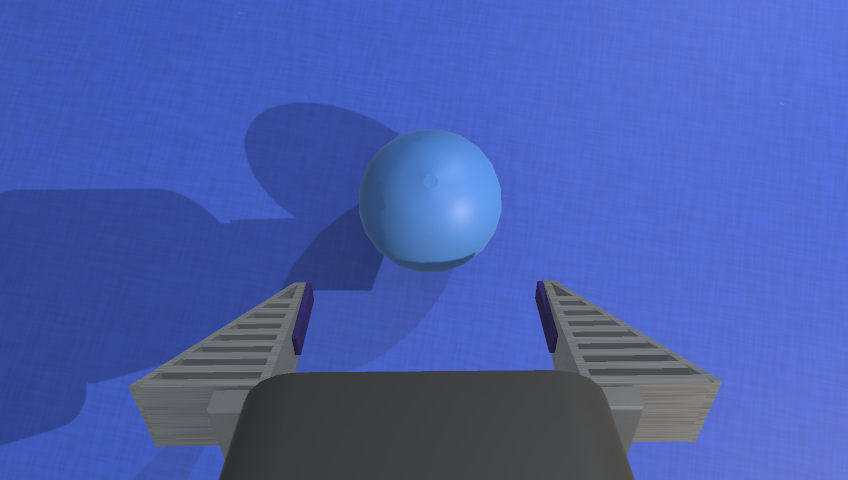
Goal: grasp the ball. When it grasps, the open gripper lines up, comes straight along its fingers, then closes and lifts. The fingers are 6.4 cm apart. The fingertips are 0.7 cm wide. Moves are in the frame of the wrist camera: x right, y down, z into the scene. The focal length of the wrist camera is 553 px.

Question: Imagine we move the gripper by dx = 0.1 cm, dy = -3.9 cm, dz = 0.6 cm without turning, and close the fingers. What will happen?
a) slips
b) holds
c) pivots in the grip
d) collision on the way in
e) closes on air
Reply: a
